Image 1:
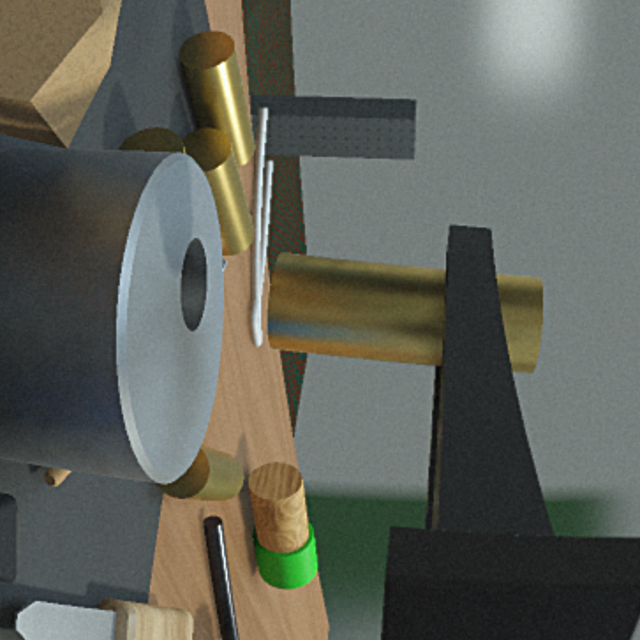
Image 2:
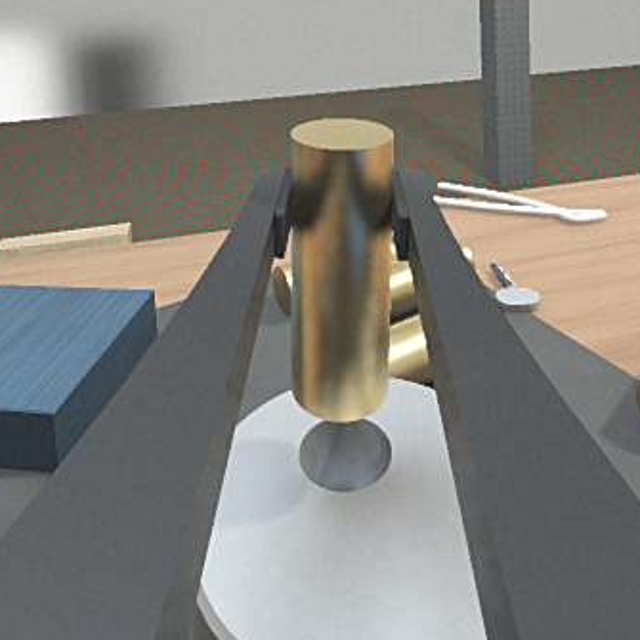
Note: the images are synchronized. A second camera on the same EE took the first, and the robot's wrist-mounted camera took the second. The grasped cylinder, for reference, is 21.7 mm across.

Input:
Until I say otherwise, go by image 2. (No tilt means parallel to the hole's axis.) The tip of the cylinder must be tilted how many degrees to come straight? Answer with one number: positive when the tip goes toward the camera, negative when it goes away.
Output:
+2°

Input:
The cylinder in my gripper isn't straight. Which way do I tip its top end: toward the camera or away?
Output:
Away from the camera.

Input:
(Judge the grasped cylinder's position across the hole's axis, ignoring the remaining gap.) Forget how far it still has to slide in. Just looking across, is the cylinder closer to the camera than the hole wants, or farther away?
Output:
closer

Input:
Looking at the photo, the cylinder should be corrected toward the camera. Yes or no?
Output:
No

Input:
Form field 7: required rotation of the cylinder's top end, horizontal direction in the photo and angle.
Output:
Left, 3°
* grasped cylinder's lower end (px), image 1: [277, 300]
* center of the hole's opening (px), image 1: [194, 284]
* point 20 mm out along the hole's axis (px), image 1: [277, 289]
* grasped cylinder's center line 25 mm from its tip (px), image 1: [388, 312]
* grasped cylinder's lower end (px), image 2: [339, 383]
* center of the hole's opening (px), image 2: [345, 450]
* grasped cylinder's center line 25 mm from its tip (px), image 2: [340, 277]
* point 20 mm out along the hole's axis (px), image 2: [341, 370]
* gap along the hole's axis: 21.0 mm
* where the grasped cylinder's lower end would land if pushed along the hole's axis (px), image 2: [344, 470]
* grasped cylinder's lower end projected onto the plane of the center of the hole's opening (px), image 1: [188, 295]
